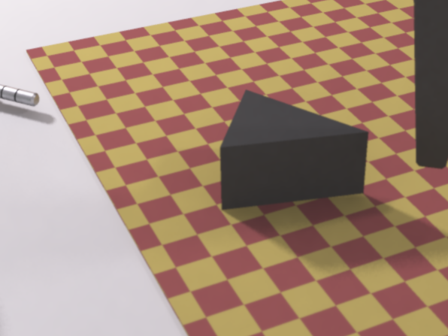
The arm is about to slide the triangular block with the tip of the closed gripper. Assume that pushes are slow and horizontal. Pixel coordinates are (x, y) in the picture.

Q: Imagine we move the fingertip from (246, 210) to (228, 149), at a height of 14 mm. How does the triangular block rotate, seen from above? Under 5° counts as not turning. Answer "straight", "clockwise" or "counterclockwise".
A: clockwise

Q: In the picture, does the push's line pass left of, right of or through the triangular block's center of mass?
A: Left of it

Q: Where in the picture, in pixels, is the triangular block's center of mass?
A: (277, 153)
